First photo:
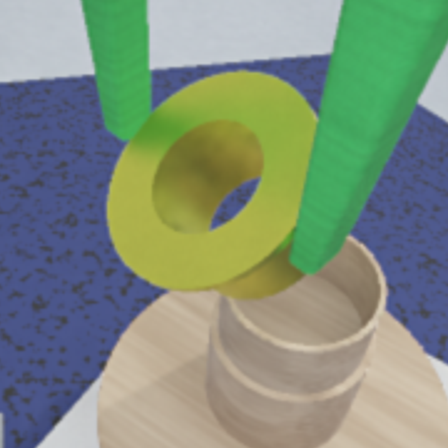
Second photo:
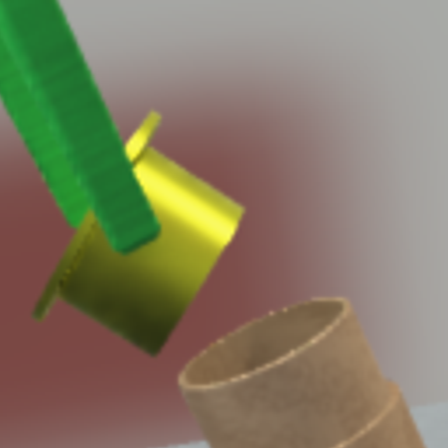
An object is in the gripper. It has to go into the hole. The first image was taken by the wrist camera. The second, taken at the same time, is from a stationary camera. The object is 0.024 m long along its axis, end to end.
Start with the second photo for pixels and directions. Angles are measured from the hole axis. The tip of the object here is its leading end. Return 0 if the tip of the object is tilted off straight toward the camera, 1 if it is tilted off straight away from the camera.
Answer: 0
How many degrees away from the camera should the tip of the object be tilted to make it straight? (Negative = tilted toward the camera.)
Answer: 9°
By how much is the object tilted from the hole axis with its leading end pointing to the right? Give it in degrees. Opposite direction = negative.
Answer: 32
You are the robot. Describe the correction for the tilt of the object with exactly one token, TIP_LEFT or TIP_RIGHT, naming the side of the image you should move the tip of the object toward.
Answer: TIP_LEFT
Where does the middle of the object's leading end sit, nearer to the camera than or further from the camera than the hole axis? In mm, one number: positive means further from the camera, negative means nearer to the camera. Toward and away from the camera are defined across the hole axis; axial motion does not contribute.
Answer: 10.8
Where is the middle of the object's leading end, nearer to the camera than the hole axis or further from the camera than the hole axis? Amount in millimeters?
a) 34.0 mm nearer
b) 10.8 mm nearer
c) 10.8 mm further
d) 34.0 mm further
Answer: c
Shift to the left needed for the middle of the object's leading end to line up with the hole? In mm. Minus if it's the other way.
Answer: -6.4
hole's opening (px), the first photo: [303, 280]
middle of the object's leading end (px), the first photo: [258, 226]
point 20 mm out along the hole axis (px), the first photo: [318, 223]
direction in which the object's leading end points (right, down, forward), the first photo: [0.52, 0.35, 0.78]
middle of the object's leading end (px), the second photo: [198, 284]
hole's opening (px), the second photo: [262, 341]
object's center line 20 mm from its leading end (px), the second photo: [111, 227]
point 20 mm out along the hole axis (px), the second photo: [218, 248]
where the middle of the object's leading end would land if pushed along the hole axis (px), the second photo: [228, 343]
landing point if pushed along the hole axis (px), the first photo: [252, 263]
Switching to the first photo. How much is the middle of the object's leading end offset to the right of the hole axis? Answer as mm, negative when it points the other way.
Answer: -12.4
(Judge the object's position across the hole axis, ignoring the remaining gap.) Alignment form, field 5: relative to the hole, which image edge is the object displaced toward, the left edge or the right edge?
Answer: Left edge
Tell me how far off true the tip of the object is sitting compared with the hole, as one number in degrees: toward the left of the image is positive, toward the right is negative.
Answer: -27°
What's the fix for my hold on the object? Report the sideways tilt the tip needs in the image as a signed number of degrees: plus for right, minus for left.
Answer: -27°
